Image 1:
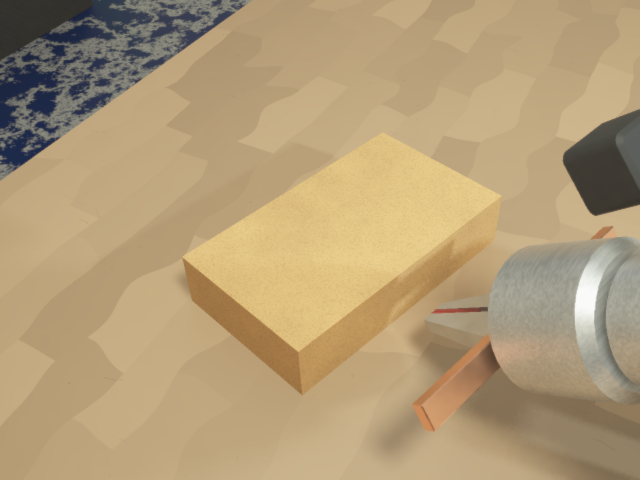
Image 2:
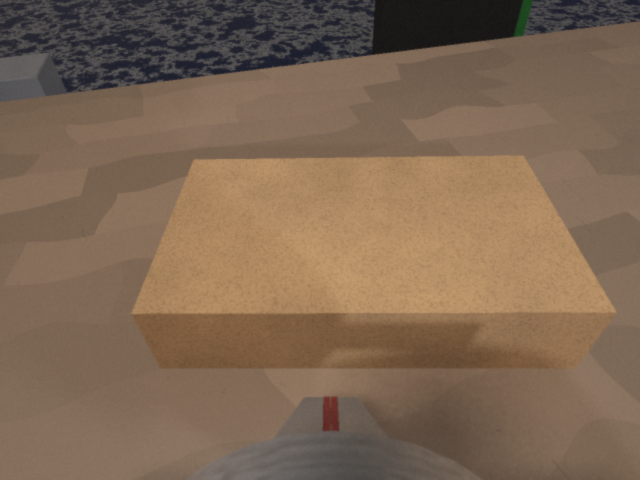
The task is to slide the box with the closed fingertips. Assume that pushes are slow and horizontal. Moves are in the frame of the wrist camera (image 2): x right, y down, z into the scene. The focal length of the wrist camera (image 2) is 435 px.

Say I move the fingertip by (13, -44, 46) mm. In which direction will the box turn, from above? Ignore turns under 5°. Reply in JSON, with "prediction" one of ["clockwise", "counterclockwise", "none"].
{"prediction": "none"}

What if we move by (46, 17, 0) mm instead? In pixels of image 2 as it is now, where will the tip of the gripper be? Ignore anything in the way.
(496, 468)

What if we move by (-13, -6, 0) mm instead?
(281, 384)

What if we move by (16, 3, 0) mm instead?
(389, 416)
